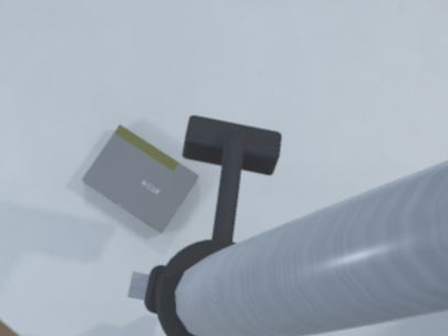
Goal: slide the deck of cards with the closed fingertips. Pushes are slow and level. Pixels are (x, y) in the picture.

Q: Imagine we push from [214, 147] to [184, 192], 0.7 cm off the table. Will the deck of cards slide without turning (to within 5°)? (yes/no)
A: no
